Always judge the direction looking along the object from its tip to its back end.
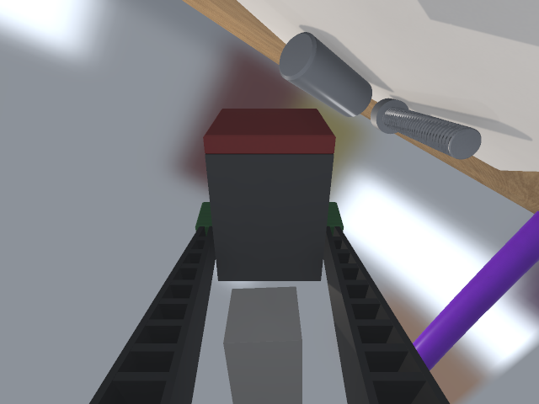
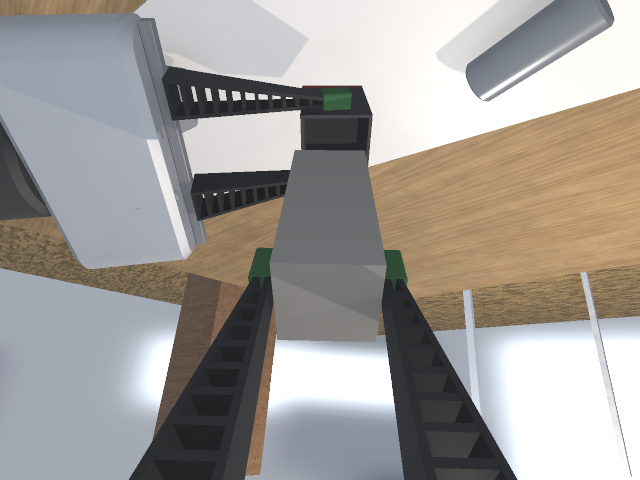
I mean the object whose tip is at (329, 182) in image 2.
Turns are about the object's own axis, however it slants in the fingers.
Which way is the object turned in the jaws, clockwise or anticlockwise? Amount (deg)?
0 degrees

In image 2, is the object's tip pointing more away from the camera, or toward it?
Away
